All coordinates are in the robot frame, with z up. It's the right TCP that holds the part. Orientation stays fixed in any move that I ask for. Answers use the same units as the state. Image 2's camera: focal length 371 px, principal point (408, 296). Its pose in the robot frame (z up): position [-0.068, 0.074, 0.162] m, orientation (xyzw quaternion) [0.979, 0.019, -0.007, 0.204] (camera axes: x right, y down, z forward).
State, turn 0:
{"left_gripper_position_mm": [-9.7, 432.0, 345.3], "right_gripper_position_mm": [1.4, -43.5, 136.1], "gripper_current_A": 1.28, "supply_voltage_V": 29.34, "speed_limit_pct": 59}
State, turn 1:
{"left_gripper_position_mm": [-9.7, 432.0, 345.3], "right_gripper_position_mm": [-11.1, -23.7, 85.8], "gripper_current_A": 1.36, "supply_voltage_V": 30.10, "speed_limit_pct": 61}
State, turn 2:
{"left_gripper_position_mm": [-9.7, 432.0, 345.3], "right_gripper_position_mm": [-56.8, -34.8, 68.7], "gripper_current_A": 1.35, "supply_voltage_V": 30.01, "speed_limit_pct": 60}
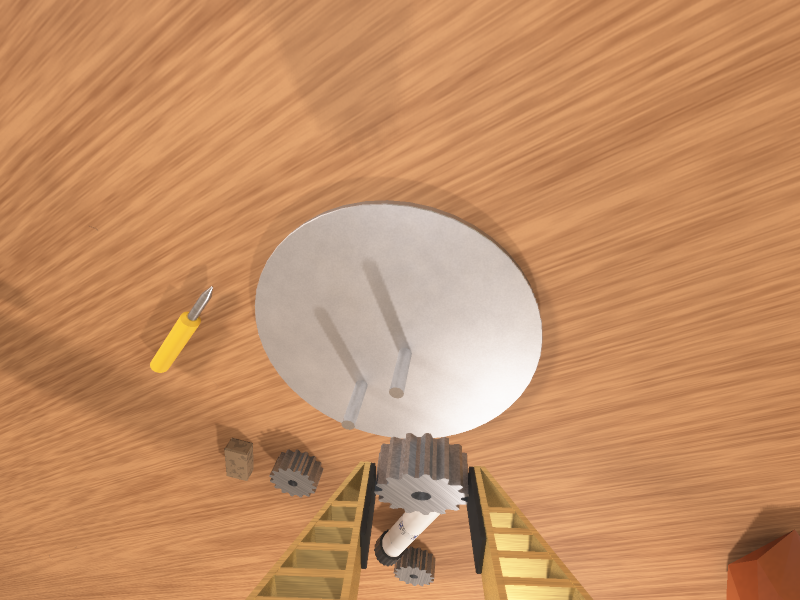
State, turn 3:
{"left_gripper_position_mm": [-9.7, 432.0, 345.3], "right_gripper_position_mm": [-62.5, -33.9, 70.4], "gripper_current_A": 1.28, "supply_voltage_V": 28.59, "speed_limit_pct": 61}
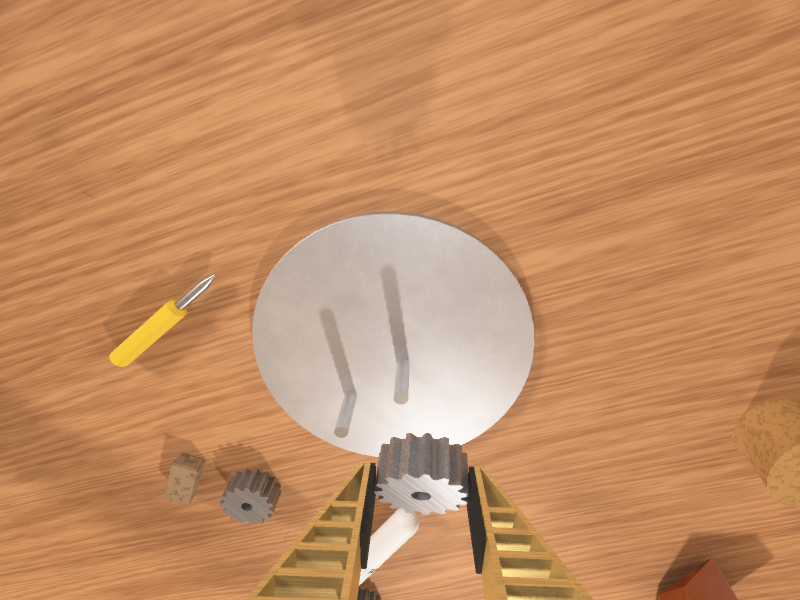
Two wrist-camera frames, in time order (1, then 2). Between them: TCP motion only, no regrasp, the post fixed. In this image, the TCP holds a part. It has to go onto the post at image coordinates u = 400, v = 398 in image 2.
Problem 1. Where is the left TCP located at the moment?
[-9.7, 432.0, 345.3]

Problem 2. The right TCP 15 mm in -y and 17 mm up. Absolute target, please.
[-62.5, -48.9, 87.4]

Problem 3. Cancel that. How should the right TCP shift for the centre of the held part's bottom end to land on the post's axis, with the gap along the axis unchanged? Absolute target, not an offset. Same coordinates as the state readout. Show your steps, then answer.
Now at [-62.5, -33.9, 70.4]
Move by [-9.2, 0.4, 0.0]
x: -62.5 - 9.2 = -71.7
y: -33.9 + 0.4 = -33.5
z: 70.4 + 0.0 = 70.4
Answer: [-71.7, -33.5, 70.4]

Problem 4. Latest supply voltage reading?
28.59 V
